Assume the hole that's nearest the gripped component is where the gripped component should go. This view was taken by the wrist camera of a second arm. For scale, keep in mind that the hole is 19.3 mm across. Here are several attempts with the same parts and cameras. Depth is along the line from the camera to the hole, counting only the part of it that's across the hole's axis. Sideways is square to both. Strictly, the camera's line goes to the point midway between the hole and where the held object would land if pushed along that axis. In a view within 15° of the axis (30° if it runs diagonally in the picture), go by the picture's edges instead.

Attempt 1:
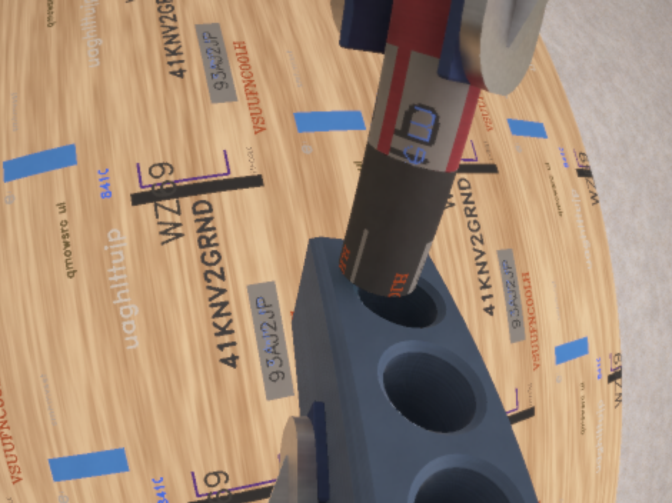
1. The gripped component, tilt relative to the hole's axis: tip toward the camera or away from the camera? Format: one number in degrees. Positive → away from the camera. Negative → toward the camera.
0

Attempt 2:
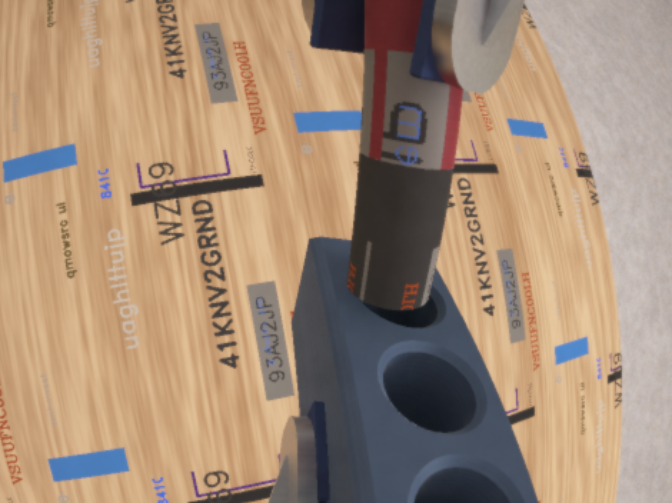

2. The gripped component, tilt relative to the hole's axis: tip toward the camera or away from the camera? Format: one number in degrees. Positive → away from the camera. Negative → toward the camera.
-4
